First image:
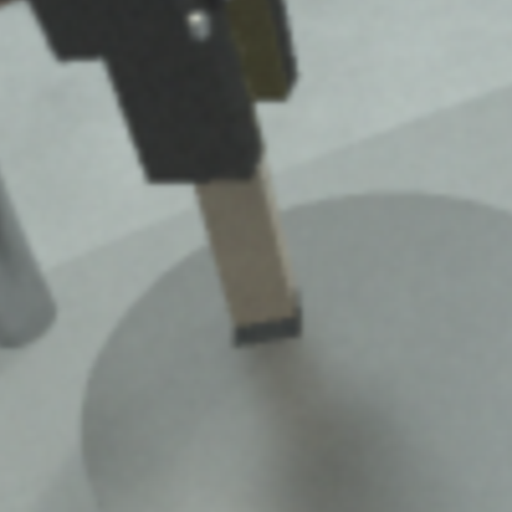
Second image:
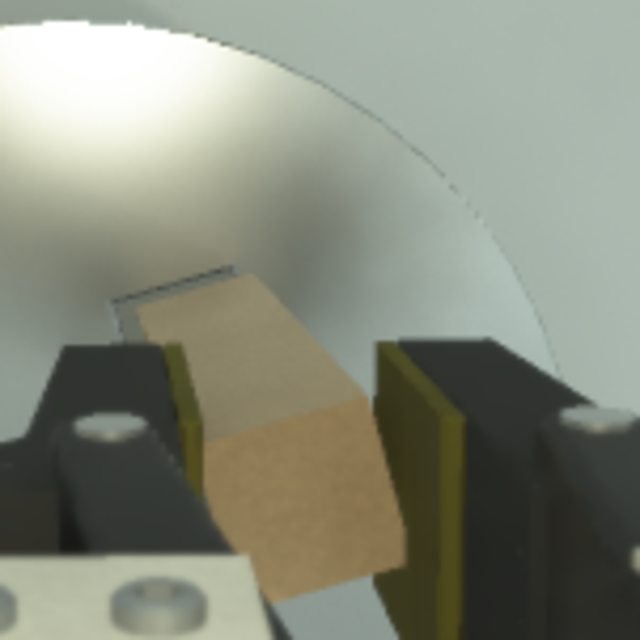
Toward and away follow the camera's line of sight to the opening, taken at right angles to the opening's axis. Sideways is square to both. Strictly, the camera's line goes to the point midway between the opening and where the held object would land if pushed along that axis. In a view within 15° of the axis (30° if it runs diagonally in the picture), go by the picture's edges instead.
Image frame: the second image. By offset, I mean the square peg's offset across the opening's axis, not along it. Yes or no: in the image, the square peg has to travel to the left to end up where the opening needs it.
Yes
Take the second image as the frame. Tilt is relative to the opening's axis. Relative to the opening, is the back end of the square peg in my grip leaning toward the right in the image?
Yes
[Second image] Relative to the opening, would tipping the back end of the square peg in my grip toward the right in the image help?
No
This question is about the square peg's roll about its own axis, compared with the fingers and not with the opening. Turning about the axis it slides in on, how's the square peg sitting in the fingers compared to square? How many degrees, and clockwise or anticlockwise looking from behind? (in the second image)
15 degrees anticlockwise
